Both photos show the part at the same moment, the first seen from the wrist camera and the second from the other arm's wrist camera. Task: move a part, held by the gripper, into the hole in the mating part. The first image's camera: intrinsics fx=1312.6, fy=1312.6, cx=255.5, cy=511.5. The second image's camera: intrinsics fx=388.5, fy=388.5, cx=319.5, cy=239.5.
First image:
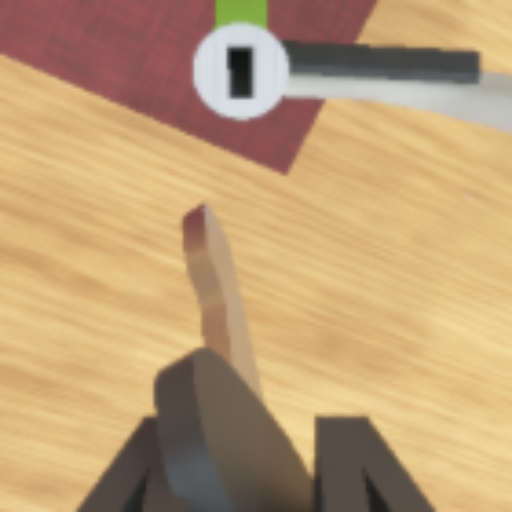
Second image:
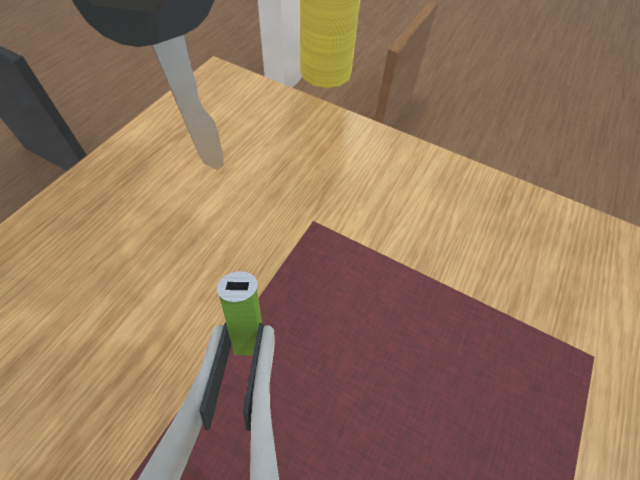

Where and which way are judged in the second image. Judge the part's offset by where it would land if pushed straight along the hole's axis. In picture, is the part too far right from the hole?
Yes

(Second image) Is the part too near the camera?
No

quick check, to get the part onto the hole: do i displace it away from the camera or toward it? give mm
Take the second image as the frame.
toward the camera, 3.7 mm

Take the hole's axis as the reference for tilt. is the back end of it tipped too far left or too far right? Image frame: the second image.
left

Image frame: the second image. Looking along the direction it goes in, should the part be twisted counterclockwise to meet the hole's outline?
No.

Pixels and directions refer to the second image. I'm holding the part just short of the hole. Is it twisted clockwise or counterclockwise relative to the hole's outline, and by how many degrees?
Counterclockwise, 31.4 degrees.

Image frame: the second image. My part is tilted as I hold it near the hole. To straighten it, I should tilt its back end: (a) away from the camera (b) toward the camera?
a
